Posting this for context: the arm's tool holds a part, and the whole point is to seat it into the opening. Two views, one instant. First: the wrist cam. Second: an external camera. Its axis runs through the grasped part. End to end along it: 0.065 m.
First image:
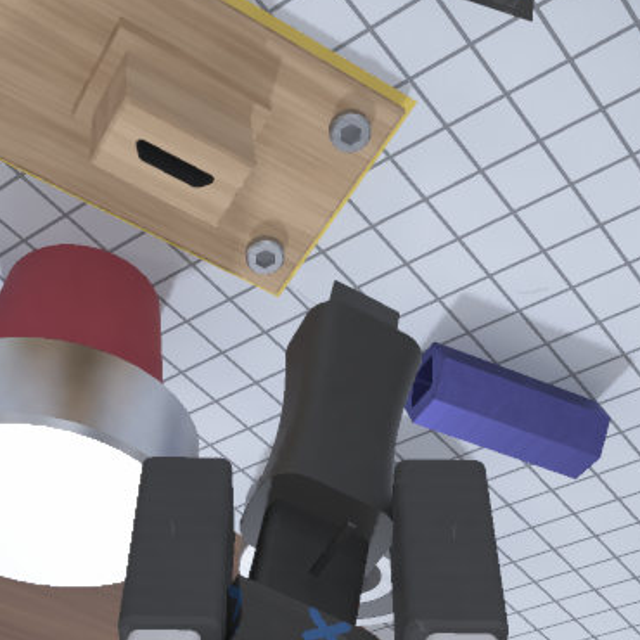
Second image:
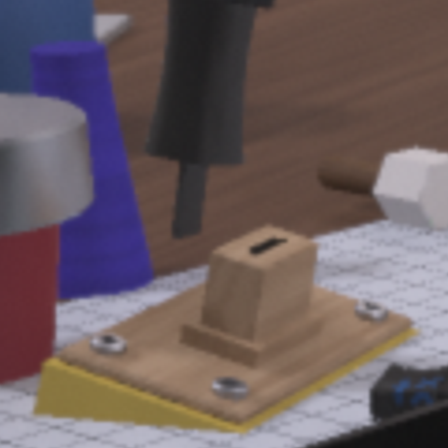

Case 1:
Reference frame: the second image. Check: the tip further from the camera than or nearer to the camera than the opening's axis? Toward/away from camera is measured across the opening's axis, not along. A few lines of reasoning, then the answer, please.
The second image: tip at (184,236), opening at (266,245)
The first image: tip at (365,299), opening at (172,165)
Let g be the gap along the axis, d the offset away from the second image's camera, and s the offset to the right in the second image
s ≈ -12.6 mm
In the second image it looks -0.6 mm out along the axis: 0.94 g + 0.35 d = -0.6
In the first image it looks 23.9 mm across the axis (right is positive): -1.0 d + 0.04 s = 23.9
Solving: g = 8.4 mm, d = -24.4 mm
Answer: Nearer
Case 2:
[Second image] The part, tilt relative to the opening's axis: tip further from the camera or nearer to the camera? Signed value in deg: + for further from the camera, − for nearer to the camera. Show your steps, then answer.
If it were straight, the part would be seen about 69° from end-on
It's seen about 82° from end-on
Its back end leans 82 - 69 = 13° further from the camera, so its tip points nearer to the camera
Answer: -13
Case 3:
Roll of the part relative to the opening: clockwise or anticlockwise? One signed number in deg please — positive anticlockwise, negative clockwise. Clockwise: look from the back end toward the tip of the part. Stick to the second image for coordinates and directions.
7
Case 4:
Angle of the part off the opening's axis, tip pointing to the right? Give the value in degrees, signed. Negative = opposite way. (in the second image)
1
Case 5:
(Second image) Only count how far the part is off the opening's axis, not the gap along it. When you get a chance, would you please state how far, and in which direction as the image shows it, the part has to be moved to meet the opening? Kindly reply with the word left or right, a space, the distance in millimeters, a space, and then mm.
right 12.6 mm
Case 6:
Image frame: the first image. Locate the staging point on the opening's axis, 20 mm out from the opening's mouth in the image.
(174,255)
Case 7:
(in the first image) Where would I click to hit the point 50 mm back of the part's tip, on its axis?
(305,583)
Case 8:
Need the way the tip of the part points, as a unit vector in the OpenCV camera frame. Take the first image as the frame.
[0.17, -0.71, 0.68]
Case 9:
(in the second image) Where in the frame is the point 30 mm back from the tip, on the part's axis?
(208,40)
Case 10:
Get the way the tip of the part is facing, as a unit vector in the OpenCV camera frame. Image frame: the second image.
[-0.17, 0.97, 0.17]
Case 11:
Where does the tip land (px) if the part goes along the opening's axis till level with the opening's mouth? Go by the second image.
(176,288)
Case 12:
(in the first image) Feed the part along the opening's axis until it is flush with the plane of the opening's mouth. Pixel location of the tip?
(357,262)
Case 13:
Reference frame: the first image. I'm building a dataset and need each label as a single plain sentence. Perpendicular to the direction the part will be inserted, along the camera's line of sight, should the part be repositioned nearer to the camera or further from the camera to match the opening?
It should be repositioned nearer to the camera.
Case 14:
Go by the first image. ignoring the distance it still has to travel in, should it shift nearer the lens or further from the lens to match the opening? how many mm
nearer the lens, 16.7 mm
